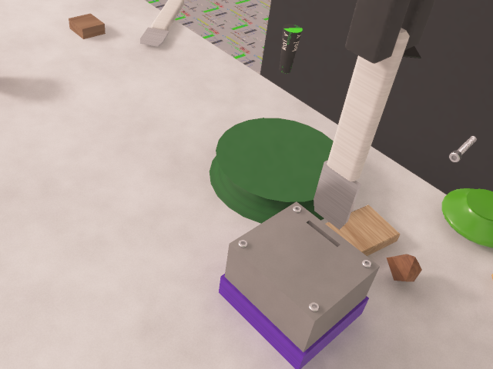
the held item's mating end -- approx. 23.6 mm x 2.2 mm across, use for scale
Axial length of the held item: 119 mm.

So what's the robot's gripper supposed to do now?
It's lined up and straight, so push it straight in.
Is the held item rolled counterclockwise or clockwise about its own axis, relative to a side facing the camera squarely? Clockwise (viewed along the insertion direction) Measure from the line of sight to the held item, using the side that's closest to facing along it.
Clockwise
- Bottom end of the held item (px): [327, 219]
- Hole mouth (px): [323, 233]
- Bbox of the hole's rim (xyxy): [306, 220, 340, 247]
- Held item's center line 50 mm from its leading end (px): [349, 152]
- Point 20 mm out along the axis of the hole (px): [330, 209]
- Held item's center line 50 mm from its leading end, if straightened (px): [349, 152]
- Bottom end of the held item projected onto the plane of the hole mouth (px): [323, 233]
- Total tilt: 0°
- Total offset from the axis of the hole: 0 mm
